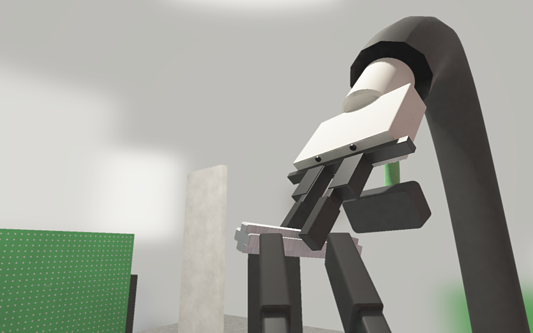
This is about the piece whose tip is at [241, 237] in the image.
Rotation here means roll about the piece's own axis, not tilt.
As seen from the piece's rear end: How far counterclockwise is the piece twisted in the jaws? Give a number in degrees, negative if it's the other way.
17
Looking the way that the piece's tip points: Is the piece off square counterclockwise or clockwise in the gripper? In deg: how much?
Counterclockwise, 17°
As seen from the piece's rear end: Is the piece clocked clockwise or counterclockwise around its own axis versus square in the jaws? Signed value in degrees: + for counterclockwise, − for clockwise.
17
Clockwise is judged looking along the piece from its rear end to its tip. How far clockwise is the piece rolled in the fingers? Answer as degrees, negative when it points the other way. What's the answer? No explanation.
-17
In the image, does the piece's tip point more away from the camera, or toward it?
Toward
